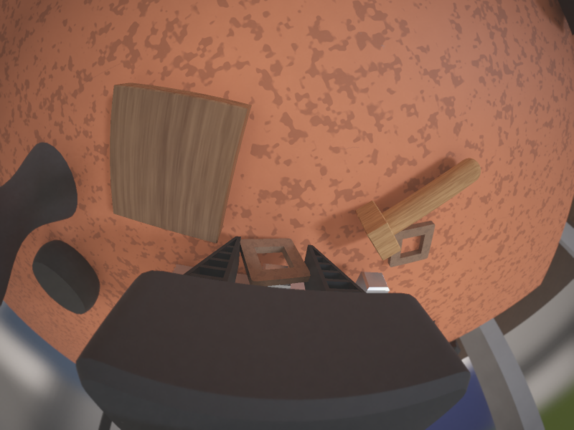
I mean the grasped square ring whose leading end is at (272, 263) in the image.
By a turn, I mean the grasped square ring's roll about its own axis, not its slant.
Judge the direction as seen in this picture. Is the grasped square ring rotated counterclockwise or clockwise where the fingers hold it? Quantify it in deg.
counterclockwise, 18.4°

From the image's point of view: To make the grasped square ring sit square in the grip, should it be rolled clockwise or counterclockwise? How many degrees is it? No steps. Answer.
clockwise, 18.4°

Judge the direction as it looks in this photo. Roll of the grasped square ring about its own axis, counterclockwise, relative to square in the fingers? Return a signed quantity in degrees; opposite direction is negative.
+18.4
